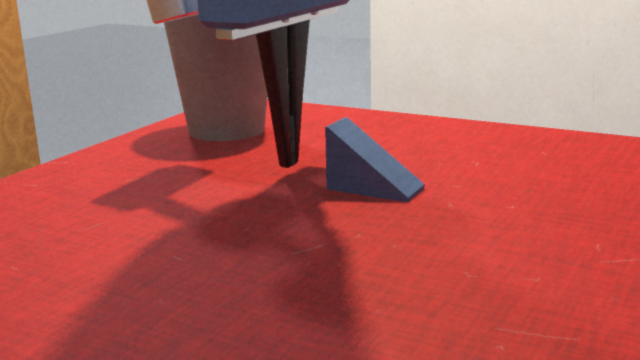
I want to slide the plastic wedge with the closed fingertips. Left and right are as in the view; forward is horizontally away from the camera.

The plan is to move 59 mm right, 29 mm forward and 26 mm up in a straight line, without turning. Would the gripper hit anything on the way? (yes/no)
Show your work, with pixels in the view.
Path of the gripper's tip: (288, 164) to (377, 112)
Height above the table: 7 mm to 33 mm
Nothing is in the way.
Answer: no
